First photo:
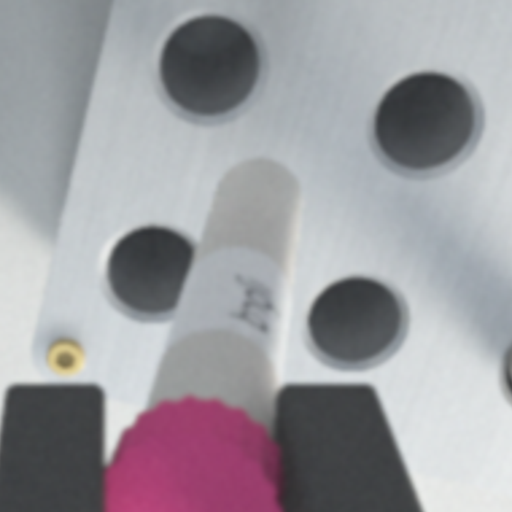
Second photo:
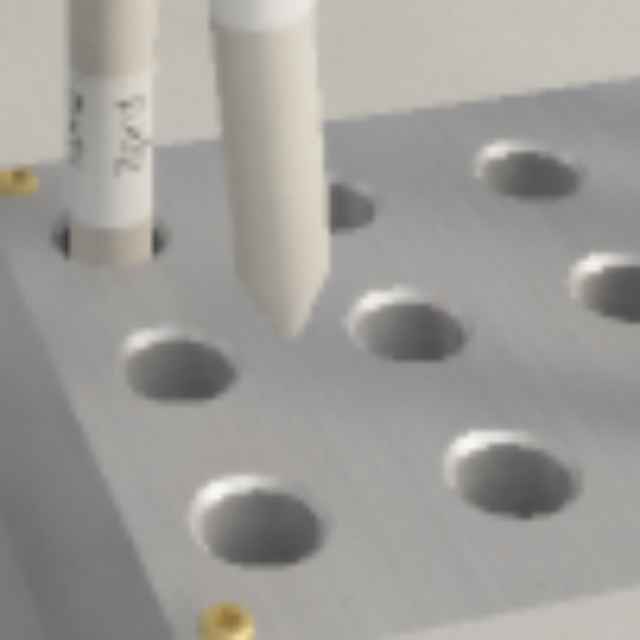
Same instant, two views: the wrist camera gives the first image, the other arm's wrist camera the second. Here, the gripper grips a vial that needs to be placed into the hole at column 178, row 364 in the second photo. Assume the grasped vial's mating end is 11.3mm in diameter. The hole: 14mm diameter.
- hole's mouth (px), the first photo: (209, 67)
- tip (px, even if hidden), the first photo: (263, 178)
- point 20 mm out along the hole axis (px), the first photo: (212, 104)
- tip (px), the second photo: (287, 332)
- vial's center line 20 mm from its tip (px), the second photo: (276, 195)
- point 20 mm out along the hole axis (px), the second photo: (180, 228)
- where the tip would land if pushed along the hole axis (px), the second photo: (284, 399)
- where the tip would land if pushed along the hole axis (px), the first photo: (259, 158)
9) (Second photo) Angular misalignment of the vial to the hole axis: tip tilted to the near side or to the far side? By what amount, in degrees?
far side, 3°
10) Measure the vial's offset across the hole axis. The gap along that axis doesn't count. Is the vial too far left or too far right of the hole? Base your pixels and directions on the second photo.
right
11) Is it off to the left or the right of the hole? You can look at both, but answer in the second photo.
right
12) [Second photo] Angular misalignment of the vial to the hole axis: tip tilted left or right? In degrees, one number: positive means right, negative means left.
+6
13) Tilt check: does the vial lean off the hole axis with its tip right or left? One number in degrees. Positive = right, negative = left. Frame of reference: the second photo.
+6
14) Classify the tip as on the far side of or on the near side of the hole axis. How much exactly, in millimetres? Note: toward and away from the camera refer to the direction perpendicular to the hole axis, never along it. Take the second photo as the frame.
near side, 6.4 mm
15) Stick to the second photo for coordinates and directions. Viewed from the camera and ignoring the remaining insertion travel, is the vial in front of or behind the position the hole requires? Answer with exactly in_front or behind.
in_front
